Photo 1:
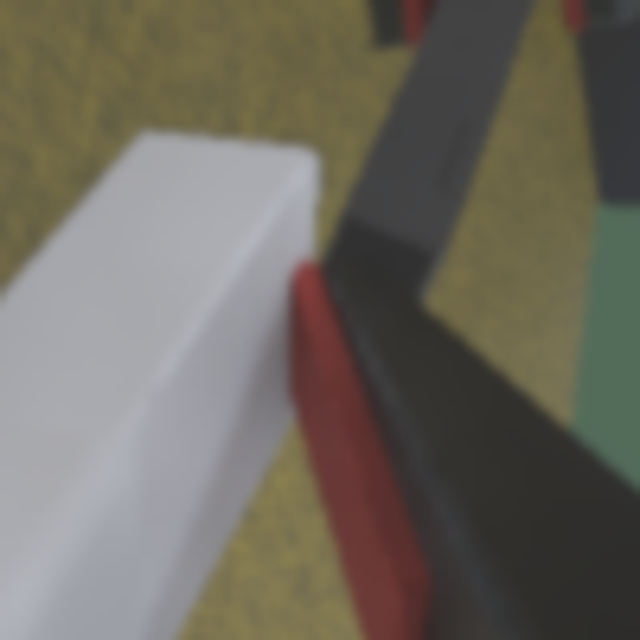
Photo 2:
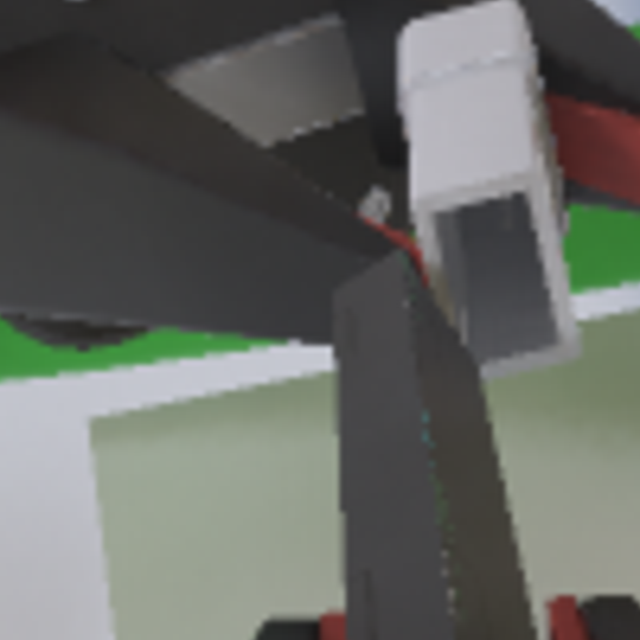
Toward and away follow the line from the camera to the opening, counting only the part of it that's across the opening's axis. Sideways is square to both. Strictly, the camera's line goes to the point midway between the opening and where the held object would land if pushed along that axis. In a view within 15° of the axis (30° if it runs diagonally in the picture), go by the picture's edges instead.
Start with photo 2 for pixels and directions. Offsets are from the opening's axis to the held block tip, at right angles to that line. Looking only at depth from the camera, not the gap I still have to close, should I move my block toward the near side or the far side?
Toward the near side.

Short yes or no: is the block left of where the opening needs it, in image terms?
Yes

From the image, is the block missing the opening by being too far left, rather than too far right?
Yes

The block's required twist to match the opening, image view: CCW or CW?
CW

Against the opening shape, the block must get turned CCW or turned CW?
CW

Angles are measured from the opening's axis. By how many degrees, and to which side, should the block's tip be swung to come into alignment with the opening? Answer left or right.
2.9 degrees, right
